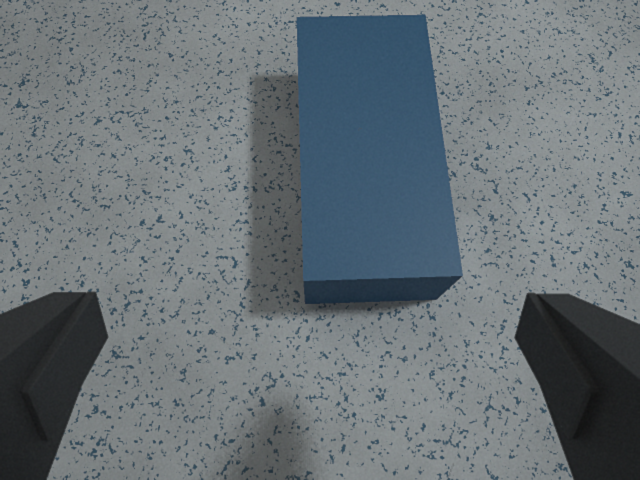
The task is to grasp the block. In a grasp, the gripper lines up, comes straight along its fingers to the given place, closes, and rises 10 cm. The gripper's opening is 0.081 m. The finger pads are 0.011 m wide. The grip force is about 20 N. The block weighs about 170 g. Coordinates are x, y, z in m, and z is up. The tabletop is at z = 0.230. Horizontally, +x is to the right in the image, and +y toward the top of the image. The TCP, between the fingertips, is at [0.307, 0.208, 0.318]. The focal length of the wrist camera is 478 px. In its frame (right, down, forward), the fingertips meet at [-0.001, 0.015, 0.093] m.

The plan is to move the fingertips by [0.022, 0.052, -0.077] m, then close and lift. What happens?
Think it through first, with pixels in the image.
Open fingertips: [265, 217] and [475, 218]
Their height above the table: 0.011 m
Way in: clear.
The fingers overlap it by 0.039 m from their tips.
Width at the pads: 0.051 m
Once gripped, the pads press on it head-on.
Weight: about 170 g
Center of mass: [366, 157]
The pads can hold that.
Answer: It's held firmly, and lifts cleanly.

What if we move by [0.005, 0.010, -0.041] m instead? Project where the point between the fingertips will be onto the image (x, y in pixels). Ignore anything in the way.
[330, 305]

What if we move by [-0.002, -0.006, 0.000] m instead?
[302, 345]

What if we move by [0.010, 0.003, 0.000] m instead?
[364, 300]

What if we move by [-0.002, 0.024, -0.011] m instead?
[305, 222]
